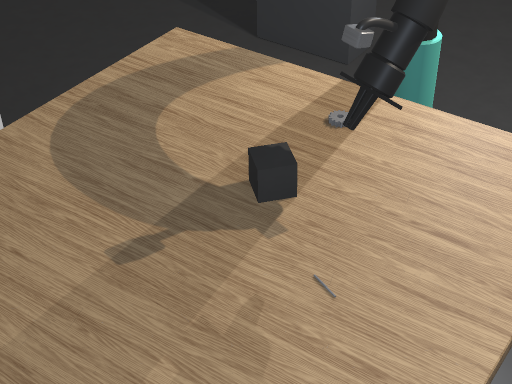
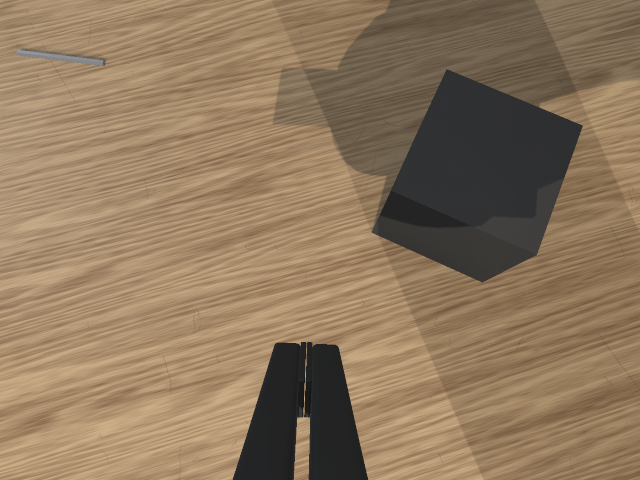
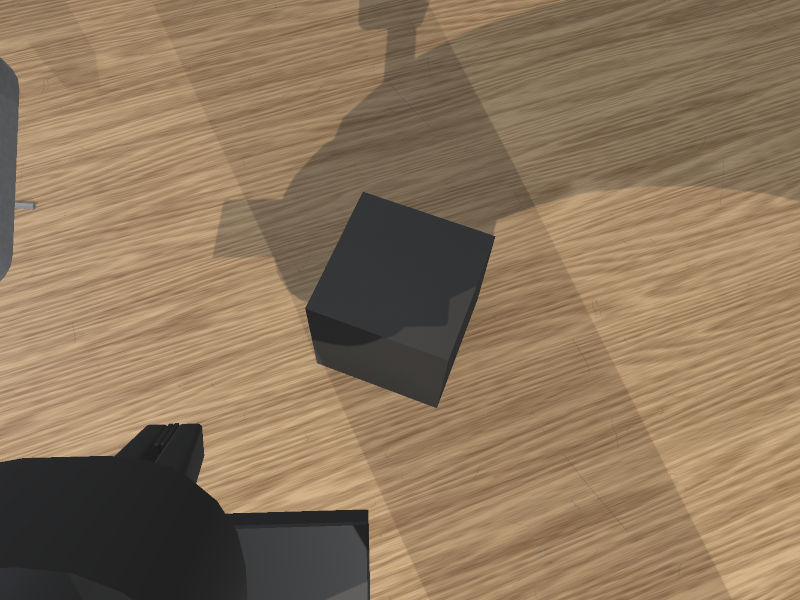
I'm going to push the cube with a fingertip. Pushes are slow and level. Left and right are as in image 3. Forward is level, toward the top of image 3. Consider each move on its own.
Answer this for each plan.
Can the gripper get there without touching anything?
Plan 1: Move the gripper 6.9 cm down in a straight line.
Yes
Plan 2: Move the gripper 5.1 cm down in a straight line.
Yes
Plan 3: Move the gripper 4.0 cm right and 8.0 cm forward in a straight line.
Yes
